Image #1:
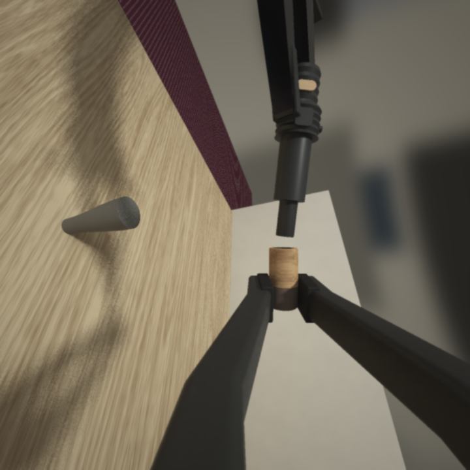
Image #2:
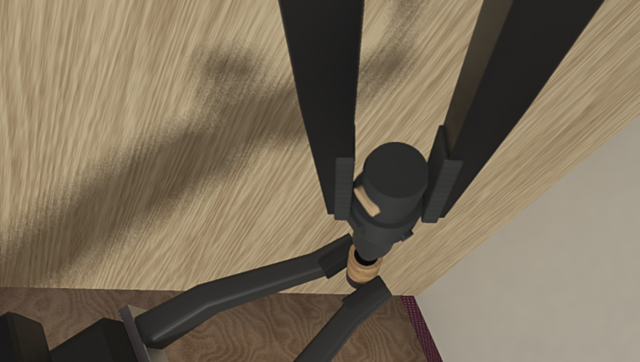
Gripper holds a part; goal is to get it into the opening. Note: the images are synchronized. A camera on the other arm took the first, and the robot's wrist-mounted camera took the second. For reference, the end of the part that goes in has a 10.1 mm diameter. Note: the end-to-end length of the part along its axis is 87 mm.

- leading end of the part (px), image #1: (284, 236)
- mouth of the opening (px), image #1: (283, 247)
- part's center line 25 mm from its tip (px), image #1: (290, 190)
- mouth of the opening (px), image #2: (366, 254)
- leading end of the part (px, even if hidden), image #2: (368, 250)
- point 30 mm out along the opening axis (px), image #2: (372, 228)
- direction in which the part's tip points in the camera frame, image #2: [0.02, 0.40, 0.92]
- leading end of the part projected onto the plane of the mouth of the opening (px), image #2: (367, 254)
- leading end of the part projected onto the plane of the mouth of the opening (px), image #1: (284, 247)
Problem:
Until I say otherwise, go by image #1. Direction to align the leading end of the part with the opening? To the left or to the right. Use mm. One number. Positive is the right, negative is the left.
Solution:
-0.5
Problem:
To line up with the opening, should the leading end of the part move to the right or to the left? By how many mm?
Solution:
0.5 mm left
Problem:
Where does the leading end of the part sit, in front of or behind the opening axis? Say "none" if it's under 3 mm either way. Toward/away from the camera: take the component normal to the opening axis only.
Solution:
none
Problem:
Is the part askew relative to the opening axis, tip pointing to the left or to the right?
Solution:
left
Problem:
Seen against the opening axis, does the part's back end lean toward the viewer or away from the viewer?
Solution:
toward
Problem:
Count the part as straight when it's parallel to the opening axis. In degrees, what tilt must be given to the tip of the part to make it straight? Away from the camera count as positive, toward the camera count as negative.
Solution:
-3°
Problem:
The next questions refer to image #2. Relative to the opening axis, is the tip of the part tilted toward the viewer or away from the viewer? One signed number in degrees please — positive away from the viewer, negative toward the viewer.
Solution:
6
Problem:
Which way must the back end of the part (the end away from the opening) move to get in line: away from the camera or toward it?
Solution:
Away from the camera
